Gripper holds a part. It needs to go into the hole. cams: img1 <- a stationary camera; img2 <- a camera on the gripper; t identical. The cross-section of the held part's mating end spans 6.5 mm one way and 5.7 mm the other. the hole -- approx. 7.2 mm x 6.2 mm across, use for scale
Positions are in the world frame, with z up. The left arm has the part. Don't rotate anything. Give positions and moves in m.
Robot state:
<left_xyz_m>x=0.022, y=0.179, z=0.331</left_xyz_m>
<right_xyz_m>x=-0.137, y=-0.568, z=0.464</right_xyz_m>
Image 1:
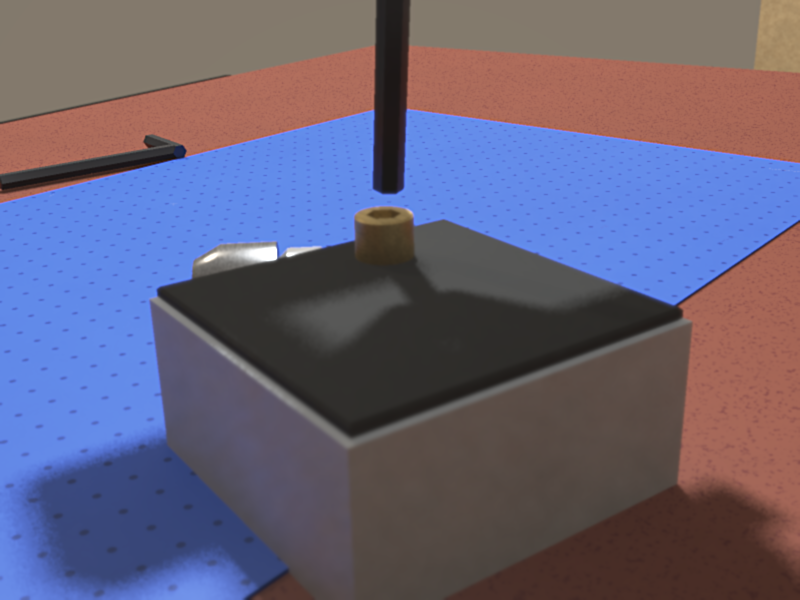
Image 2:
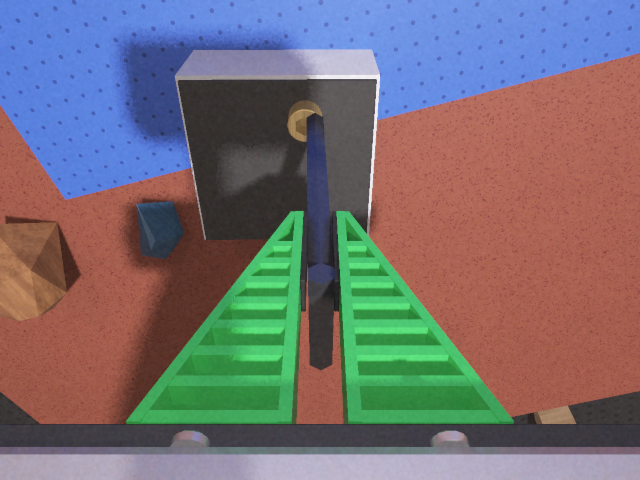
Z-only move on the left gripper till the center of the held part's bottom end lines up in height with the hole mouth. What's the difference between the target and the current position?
x=0.000, y=0.000, z=-0.004
